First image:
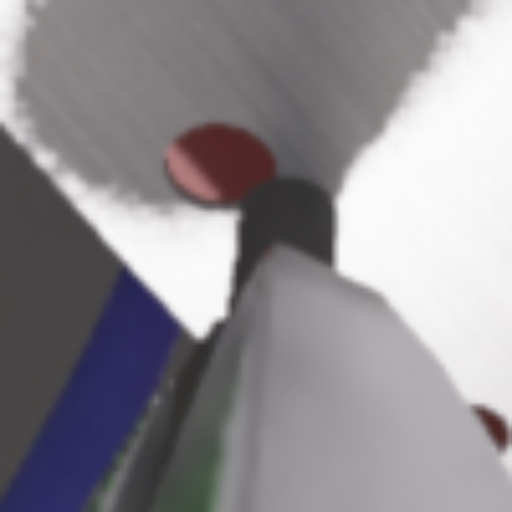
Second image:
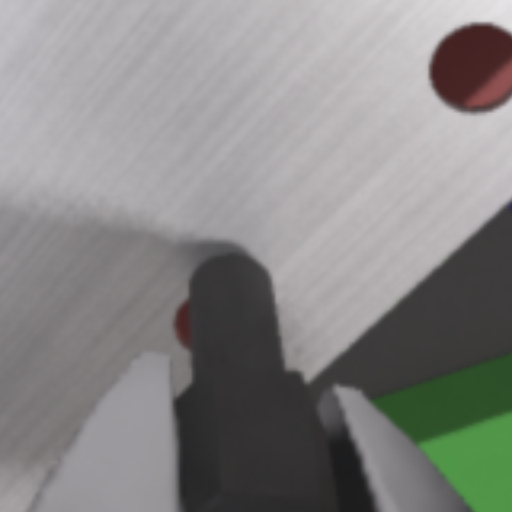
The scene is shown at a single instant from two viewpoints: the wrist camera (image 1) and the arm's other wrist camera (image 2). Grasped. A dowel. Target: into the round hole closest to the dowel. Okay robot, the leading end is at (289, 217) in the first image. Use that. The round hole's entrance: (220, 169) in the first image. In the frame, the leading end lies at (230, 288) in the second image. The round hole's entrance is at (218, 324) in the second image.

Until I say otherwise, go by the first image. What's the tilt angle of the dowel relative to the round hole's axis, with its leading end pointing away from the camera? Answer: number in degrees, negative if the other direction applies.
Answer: 0

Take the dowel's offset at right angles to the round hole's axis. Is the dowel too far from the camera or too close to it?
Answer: Too far from the camera, by 2.6 mm.

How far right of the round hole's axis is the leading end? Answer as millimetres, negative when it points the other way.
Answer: 7.4

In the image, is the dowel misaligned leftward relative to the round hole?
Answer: No
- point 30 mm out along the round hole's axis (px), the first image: (190, 367)
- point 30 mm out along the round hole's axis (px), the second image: (228, 493)
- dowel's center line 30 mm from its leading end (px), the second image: (246, 461)
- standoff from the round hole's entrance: 3.1 mm
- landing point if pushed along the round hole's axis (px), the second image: (229, 274)
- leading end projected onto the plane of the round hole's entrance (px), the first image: (290, 198)
